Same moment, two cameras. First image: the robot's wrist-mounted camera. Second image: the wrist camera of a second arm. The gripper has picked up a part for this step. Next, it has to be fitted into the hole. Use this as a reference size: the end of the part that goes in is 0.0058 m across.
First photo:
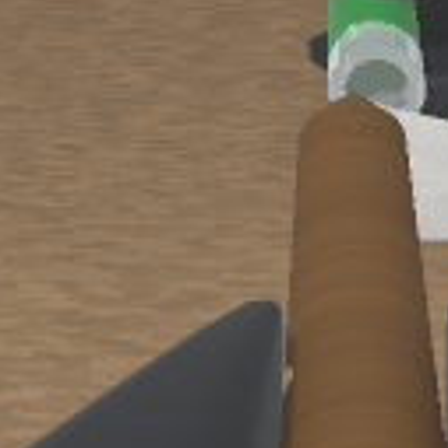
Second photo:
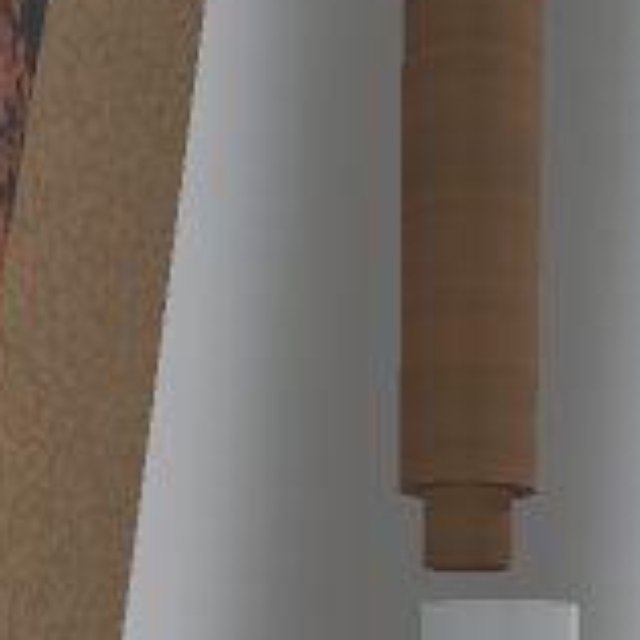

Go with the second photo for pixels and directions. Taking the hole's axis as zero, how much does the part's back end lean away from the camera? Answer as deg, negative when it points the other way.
0
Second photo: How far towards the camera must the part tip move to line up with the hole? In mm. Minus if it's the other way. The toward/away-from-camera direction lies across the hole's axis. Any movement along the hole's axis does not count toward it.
3
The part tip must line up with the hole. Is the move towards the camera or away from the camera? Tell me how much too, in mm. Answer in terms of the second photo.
3 mm towards
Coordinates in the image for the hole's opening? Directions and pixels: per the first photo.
x=377, y=89
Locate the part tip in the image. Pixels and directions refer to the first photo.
x=351, y=121
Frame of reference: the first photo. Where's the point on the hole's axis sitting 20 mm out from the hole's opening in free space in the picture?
x=383, y=182
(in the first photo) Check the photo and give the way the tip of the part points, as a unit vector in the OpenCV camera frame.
[-0.05, -0.34, 0.94]
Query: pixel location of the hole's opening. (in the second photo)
x=499, y=605
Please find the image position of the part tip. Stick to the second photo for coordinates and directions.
x=467, y=568
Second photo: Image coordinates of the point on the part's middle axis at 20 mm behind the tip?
x=470, y=268
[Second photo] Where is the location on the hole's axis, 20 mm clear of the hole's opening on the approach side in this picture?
x=501, y=296
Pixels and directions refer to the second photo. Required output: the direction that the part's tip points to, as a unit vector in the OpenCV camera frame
[-0.01, 0.99, -0.17]
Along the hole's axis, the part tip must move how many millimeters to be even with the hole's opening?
3 mm
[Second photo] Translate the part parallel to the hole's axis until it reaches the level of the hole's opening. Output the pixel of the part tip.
x=466, y=607
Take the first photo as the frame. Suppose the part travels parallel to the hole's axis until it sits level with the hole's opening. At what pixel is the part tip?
x=351, y=110
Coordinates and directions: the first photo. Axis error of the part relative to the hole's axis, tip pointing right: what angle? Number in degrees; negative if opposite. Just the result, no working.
0
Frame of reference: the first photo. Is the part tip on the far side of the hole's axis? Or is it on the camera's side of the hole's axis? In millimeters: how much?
2 mm to the far side
